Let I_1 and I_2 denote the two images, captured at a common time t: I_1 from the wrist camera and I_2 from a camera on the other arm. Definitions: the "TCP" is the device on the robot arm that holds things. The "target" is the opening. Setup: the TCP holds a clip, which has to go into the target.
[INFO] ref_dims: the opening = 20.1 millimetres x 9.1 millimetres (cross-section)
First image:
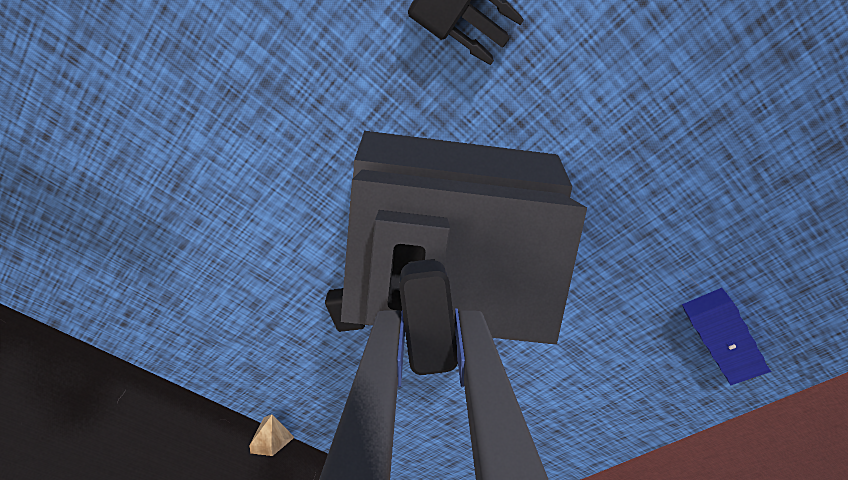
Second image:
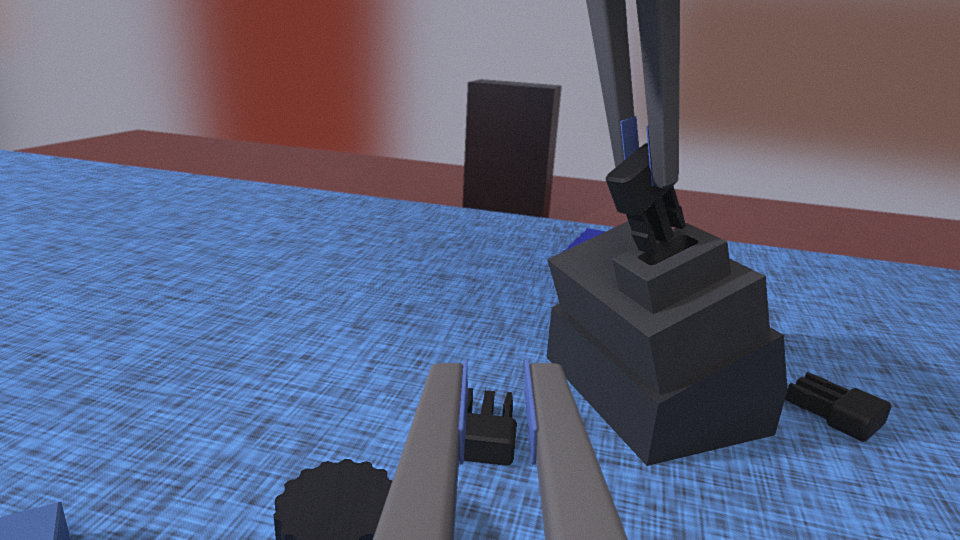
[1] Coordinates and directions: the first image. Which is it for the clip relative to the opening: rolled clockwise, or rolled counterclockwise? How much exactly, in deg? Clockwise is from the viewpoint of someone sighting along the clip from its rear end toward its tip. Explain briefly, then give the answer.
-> Across its tip, its midline runs from (411, 291) to (438, 287)
Matched to the opening, that would run from (411, 288) to (438, 291)
So it's rolled about 14° counterclockwise
=> 14 deg counterclockwise
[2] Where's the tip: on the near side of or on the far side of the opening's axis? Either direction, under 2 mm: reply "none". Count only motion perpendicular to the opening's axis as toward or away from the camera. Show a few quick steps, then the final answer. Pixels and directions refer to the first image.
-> The first image: tip at (425, 289), opening at (406, 278)
The second image: tip at (662, 238), opening at (667, 249)
Let g be the gap along the axis, d the offset away from the first image's camera, and s the offset to the right in the first image
s ≈ 5.4 mm
In the first image it looks 2.7 mm out along the axis: 0.35 g + 0.93 d - 0.06 s = 2.7
In the second image it looks 4.2 mm out along the axis: 0.86 g + 0.31 d + 0.4 s = 4.2
Solving: g = 1.4 mm, d = 2.7 mm
=> far side
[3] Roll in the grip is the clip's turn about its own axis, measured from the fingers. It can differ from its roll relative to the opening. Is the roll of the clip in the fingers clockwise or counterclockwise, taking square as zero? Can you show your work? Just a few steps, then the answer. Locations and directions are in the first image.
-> Across its tip, its midline runs from (411, 291) to (438, 287)
Square in the fingers, that would run from (411, 289) to (438, 289)
So it's rolled about 7° counterclockwise
=> counterclockwise
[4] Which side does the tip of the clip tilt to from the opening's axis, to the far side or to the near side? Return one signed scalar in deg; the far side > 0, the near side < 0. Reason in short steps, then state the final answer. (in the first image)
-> If it were straight, the clip would be seen about 22° from end-on
It's seen about 14° from end-on
Its rear end leans 22 - 14 = 8° to the near side, so its tip points to the far side
=> 8
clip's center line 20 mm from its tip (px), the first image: (427, 309)
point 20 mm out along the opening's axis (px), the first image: (404, 307)
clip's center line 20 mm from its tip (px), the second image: (646, 190)
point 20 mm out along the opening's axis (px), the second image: (659, 197)
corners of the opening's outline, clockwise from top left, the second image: (635, 257), (683, 233), (700, 241), (651, 266)
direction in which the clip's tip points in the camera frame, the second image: [0.41, 0.77, 0.50]
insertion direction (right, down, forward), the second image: [0.28, 0.84, 0.47]
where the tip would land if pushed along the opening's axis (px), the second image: (662, 241)
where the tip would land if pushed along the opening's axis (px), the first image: (425, 287)
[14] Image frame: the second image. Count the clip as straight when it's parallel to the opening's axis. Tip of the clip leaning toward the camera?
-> No
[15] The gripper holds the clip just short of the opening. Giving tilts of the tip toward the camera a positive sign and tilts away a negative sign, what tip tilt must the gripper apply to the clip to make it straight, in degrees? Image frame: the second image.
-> +4°
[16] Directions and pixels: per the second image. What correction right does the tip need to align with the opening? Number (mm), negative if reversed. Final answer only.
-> 1.2
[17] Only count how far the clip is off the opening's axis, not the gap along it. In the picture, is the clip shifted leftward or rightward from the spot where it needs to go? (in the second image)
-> It's shifted leftward.
